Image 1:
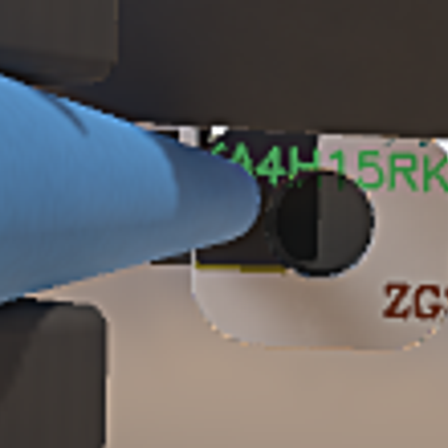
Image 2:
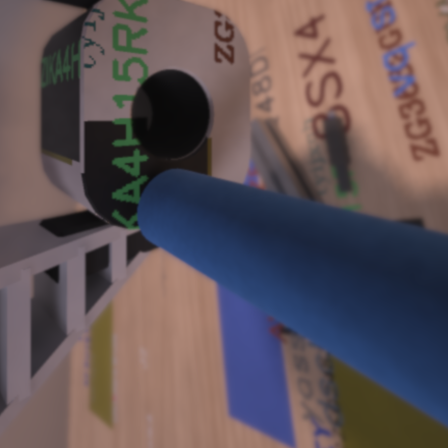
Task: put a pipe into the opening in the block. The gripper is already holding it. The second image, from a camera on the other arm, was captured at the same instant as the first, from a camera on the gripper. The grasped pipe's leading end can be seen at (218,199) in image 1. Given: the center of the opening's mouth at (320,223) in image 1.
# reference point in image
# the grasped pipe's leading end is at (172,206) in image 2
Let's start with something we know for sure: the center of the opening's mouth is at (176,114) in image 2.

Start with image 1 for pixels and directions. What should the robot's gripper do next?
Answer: Shift the pipe 11.7 mm right and 2.7 mm down in the image. Then push it straight in.
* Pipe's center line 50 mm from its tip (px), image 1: (147,197)
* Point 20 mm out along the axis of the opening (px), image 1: (315,225)
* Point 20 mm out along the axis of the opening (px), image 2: (289,115)
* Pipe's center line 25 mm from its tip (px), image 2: (355,281)
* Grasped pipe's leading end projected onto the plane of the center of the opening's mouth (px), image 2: (162,202)
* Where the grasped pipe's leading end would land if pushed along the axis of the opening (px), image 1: (220,200)
